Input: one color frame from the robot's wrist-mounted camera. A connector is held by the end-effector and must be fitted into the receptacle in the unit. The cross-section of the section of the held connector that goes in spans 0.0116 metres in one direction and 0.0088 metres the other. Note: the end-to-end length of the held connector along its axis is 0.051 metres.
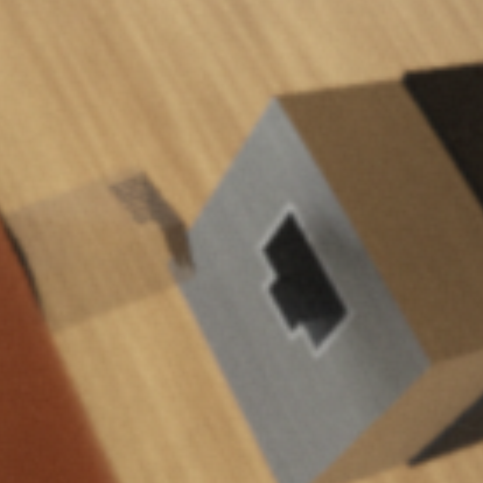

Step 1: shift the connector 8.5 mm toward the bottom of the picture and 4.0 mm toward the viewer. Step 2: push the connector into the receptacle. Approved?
No. Tilt the connector's rear end 9° toward the top of the picture and 19° toward the viewer, pivoting on its tip. Turn it 28° clockwise, as seen from its rear end. Then make that move, and push it straight in.
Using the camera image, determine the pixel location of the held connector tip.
[167, 219]
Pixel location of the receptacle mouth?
[304, 280]
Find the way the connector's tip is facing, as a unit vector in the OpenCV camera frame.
[0.93, -0.36, 0.04]
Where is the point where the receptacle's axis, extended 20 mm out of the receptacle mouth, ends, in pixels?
[130, 320]
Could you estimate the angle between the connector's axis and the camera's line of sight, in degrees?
77°
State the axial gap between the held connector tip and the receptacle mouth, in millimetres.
11.5 mm
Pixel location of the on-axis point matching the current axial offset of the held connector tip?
[208, 302]
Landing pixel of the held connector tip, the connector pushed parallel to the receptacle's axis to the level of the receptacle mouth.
[262, 200]
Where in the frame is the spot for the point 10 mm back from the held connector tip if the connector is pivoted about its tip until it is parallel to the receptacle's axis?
[76, 236]
